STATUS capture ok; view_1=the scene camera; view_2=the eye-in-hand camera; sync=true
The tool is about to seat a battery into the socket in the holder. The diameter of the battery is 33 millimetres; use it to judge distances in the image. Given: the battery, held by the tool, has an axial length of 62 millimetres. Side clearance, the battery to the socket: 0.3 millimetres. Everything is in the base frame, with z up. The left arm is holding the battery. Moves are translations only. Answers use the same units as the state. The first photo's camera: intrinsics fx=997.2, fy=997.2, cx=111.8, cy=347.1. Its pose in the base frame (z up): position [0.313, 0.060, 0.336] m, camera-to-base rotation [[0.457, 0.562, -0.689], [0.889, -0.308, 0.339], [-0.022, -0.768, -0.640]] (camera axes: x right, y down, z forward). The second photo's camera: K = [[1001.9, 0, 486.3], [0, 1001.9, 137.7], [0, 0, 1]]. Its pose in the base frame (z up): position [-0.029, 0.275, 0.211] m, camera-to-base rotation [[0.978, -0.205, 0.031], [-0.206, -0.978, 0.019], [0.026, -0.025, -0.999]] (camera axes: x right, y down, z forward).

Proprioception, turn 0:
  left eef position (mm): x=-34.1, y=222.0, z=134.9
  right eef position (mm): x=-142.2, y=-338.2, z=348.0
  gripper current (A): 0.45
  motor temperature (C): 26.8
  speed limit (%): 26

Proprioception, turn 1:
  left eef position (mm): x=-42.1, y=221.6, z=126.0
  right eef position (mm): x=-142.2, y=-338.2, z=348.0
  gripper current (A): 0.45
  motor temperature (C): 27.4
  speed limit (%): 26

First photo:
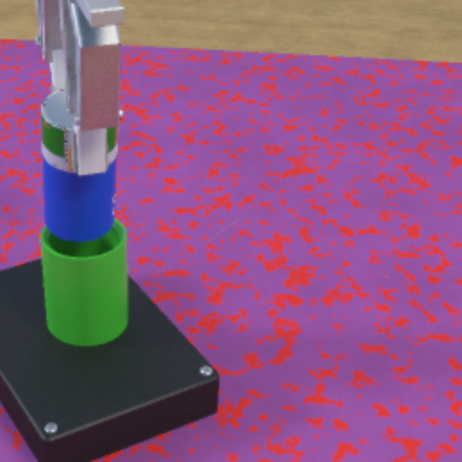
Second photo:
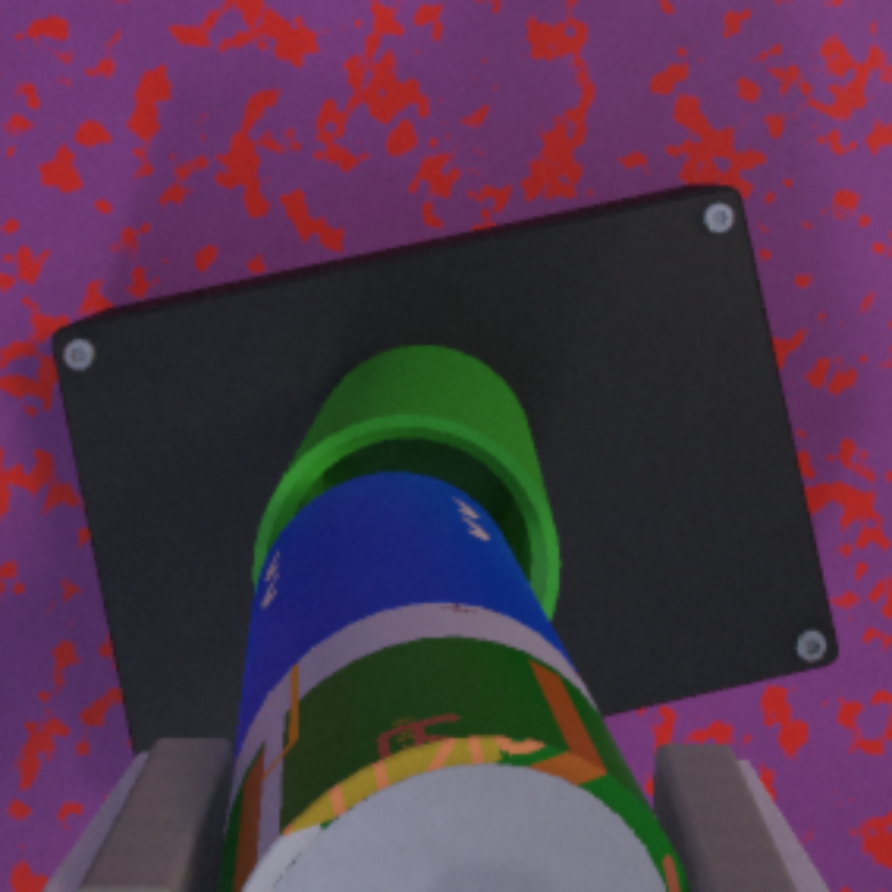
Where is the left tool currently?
x=-42.1, y=221.6, z=126.0
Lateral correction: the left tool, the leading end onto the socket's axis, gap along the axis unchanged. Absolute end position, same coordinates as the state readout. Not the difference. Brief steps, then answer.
Now at x=-42.1, y=221.6, z=126.0
Move by x=2.2, y=0.8, z=0.0
x: -42.1 + 2.2 = -39.9
y: 221.6 + 0.8 = 222.4
z: 126.0 + 0.0 = 126.0
Answer: x=-39.9, y=222.4, z=126.0
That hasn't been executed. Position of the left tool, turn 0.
x=-34.1, y=222.0, z=134.9
